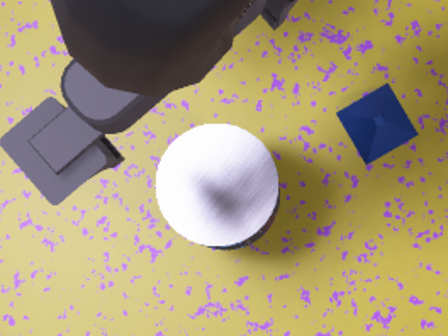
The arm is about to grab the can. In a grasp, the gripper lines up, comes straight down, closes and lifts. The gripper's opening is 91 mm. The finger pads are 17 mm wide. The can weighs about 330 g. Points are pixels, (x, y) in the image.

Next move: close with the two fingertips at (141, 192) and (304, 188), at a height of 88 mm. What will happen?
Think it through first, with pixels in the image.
Way in: clear.
The fingers overlap it by 34 mm from their tips.
Width at the pads: 65 mm
Once gripped, the pads press on it head-on.
Weight: about 330 g
Center of mass: (222, 191), 1 mm horizontally from the middle of where it's gripped
The pads can hold that.
Answer: It's held firmly, and lifts cleanly.
